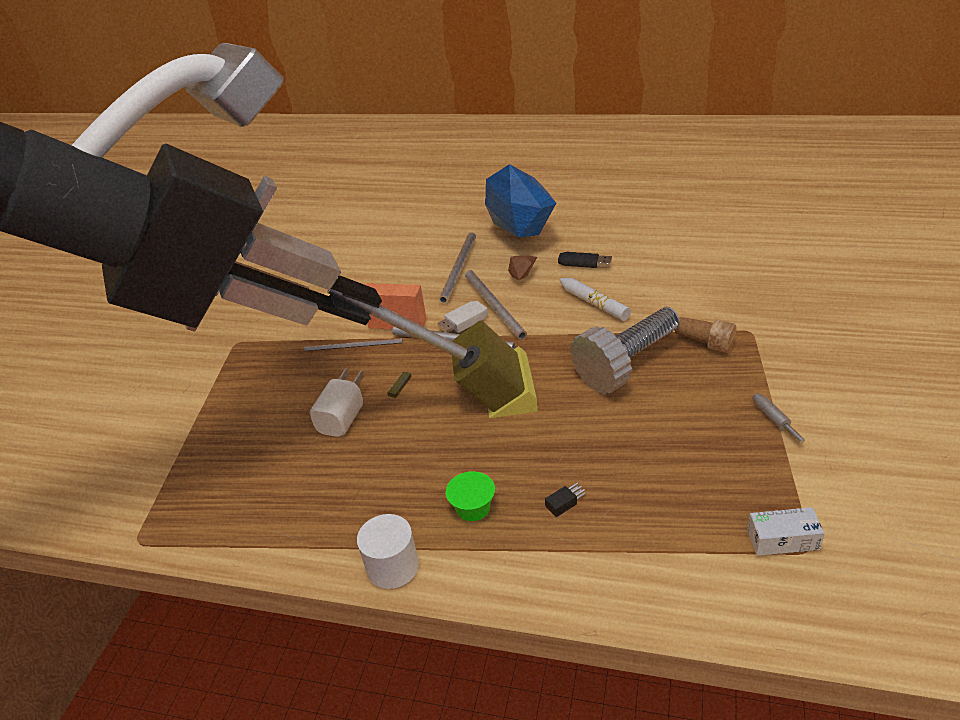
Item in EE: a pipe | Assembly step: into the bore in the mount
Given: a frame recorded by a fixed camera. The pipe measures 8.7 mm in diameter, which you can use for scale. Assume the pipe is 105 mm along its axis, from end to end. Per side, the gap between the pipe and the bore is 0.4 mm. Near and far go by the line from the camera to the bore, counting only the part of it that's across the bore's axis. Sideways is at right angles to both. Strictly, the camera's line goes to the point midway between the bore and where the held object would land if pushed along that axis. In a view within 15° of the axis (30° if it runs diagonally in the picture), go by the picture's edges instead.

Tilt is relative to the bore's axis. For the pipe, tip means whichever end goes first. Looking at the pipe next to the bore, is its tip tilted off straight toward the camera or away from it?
Its tip is tilted off toward the camera.

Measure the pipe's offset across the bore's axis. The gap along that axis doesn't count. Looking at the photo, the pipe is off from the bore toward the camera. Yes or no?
Yes

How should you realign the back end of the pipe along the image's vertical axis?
Tilt it up

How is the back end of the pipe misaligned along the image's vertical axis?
Tilted down

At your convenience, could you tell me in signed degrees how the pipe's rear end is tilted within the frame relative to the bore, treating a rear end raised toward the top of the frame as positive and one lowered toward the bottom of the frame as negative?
-13°

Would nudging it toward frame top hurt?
No
